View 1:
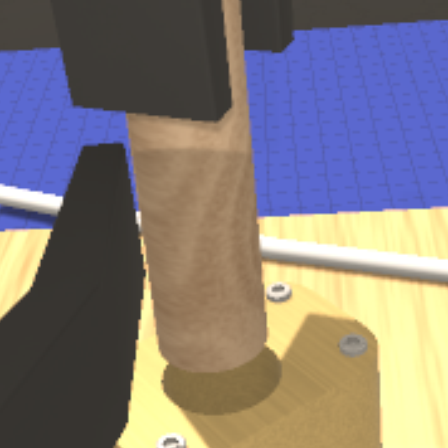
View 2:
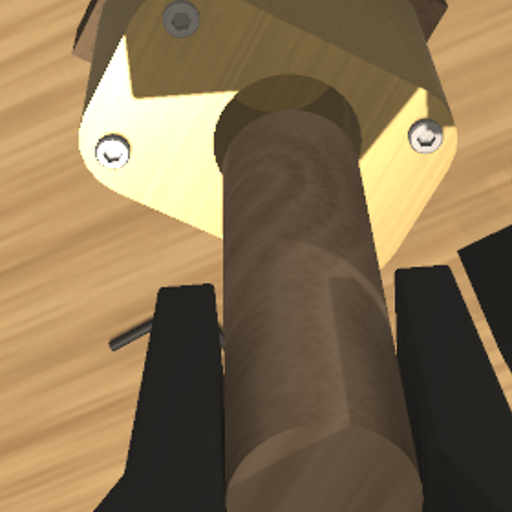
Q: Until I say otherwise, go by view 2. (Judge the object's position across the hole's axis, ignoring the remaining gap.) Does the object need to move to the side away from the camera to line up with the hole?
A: No
